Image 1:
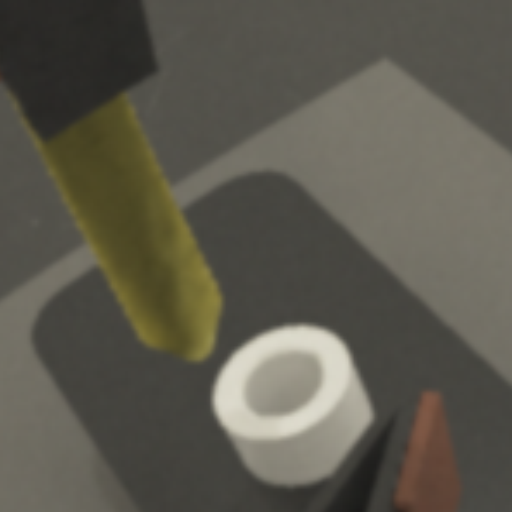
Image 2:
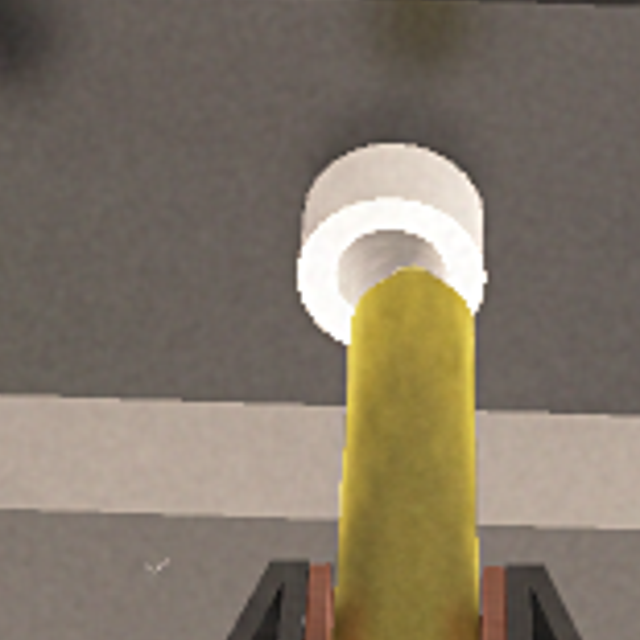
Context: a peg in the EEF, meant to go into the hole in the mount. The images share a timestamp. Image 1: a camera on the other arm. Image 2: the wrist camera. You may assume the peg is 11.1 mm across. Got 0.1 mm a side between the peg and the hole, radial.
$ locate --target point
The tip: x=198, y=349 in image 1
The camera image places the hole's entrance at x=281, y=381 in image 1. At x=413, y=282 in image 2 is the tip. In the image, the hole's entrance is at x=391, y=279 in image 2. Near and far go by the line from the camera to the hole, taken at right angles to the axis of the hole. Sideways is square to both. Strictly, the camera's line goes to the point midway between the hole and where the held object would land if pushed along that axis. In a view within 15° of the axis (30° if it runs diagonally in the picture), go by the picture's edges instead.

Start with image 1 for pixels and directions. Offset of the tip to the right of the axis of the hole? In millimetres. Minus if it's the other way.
-7.6
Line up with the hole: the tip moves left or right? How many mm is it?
Right, 7.6 mm
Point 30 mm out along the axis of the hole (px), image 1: x=202, y=215
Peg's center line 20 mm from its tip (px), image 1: x=138, y=235
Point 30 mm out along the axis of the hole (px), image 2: x=382, y=475
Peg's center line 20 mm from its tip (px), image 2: x=410, y=419
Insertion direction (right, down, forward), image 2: [0.02, -0.73, 0.69]
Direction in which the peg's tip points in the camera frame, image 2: [0.01, -0.73, 0.69]
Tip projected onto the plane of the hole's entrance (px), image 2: x=415, y=217
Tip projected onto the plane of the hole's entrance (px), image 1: x=227, y=404
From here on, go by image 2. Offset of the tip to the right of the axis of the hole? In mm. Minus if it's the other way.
2.1
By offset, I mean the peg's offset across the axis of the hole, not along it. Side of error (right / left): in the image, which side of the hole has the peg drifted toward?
Right
